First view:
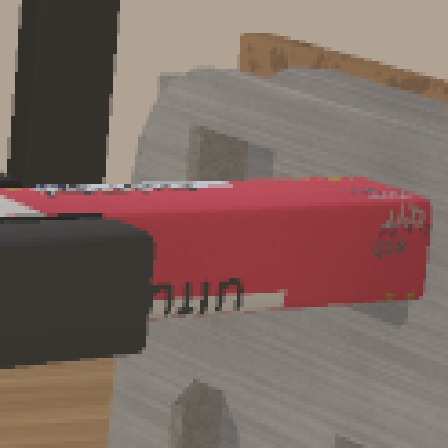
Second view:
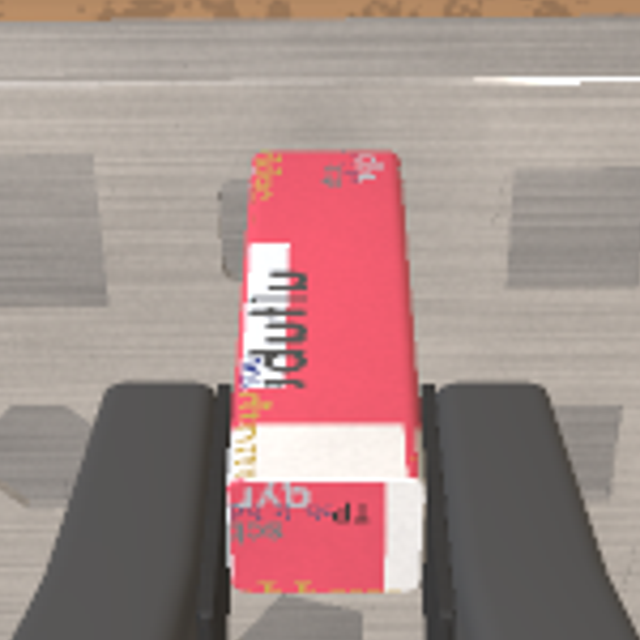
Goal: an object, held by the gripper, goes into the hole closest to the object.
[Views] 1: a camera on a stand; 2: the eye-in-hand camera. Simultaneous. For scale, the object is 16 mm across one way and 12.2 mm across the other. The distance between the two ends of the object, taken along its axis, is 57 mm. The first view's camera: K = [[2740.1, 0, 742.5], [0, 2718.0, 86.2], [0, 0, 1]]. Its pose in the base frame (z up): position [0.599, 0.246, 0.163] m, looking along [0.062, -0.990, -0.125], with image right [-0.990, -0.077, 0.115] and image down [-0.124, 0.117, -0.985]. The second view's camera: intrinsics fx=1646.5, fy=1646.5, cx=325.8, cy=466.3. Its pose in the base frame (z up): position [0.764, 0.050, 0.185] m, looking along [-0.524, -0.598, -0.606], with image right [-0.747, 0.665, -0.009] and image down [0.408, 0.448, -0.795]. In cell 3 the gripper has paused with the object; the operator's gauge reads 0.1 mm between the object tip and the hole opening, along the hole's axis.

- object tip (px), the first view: [388, 236]
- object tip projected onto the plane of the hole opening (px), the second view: [326, 200]
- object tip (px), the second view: [326, 201]
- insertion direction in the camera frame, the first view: [0.72, 0.00, 0.70]
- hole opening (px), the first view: [369, 261]
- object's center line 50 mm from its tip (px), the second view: [326, 482]
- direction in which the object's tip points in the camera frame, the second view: [0.00, -0.61, 0.80]
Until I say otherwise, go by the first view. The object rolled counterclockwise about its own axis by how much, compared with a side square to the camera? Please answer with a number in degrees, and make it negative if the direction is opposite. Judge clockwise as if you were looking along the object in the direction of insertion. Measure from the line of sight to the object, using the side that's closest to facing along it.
-14
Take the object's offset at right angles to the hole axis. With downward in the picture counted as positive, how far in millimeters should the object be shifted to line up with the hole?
+3 mm
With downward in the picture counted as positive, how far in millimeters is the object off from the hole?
-3 mm
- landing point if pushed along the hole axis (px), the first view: [389, 236]
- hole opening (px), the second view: [296, 231]
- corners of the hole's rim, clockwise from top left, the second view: [217, 179], [372, 178], [371, 281], [223, 282]
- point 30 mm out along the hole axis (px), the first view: [152, 275]
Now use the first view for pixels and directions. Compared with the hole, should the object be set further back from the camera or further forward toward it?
Further back
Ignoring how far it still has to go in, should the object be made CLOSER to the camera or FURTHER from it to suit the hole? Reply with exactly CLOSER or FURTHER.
FURTHER
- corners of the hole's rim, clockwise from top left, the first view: [334, 195], [417, 223], [406, 330], [323, 298]
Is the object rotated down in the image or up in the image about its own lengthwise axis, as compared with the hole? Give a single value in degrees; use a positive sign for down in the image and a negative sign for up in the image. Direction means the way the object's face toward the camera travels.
+1
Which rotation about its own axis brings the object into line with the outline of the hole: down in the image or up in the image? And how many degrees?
up, 1°
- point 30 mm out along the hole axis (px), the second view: [291, 385]
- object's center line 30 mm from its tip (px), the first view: [170, 248]
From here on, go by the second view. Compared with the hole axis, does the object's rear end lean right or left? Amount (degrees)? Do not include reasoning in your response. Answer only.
0°
